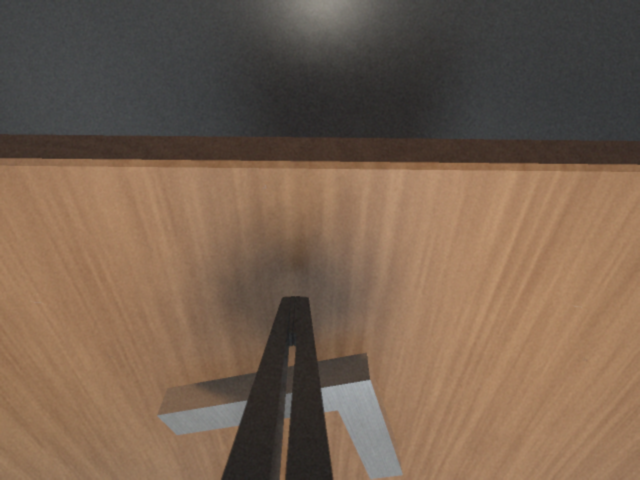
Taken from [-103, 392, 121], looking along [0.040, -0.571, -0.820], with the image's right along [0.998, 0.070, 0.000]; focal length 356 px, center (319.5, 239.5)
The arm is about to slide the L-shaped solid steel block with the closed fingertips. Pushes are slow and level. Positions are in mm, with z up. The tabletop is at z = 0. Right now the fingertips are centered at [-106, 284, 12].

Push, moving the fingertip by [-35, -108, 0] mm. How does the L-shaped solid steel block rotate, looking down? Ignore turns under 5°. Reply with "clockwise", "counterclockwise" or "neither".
counterclockwise

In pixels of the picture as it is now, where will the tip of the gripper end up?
[231, 430]

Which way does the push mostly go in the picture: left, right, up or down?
down
